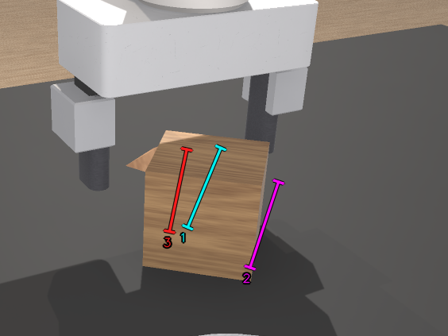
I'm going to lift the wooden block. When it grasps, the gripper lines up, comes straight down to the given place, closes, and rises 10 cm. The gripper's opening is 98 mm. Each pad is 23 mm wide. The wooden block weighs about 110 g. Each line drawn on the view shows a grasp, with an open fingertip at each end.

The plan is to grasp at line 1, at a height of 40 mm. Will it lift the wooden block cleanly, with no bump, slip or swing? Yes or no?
Yes
